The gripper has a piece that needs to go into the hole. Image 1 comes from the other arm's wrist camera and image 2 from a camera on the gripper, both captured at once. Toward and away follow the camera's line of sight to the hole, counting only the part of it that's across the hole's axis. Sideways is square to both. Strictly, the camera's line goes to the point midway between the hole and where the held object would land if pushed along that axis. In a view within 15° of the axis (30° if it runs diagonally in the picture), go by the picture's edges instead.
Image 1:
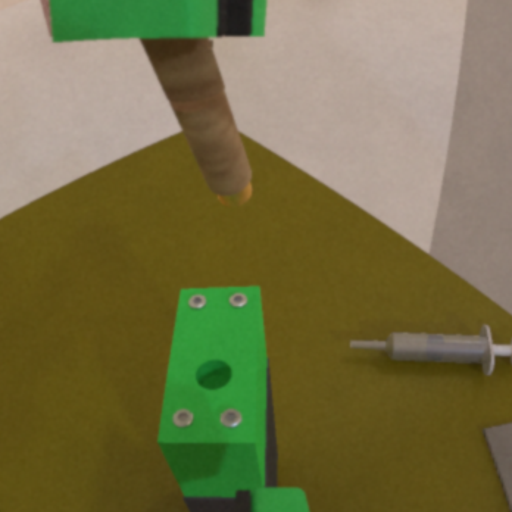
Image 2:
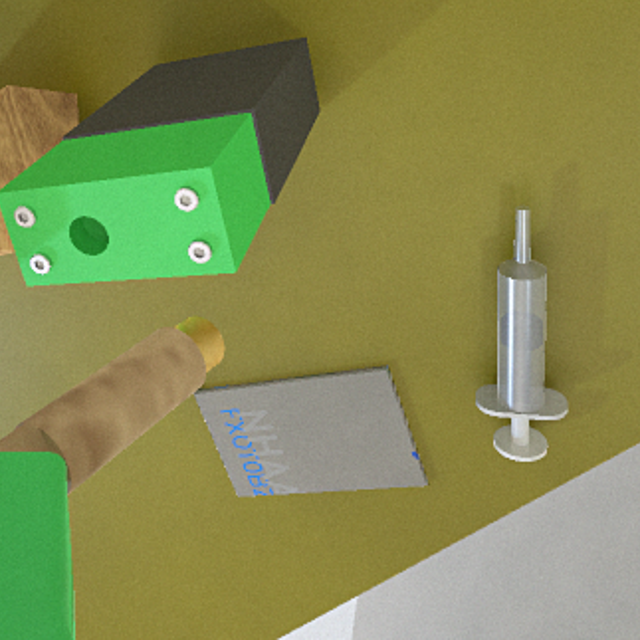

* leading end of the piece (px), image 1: (235, 193)
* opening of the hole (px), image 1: (213, 374)
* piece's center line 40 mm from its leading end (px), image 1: (183, 62)
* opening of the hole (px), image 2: (88, 236)
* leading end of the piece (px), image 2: (203, 339)
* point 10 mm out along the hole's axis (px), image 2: (66, 260)
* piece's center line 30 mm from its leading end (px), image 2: (56, 449)
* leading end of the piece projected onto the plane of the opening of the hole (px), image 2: (246, 253)
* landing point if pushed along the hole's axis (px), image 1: (245, 278)

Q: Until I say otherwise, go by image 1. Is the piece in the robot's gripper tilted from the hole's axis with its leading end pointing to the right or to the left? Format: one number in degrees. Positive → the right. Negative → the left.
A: 9

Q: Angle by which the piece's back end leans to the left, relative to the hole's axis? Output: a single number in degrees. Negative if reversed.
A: 9

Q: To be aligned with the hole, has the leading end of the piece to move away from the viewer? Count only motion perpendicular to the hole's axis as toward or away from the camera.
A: no

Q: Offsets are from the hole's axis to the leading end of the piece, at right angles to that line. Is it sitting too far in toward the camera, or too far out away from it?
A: Too far out away from it

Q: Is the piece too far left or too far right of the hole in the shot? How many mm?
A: Right, 11.6 mm

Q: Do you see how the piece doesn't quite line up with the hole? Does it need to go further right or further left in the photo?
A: It needs to go further left.

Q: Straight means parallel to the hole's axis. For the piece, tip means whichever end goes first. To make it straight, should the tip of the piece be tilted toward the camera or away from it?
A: The tip should be tilted 18° toward the camera.

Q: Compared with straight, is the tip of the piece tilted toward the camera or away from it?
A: The tip is tilted 18° away from the camera.
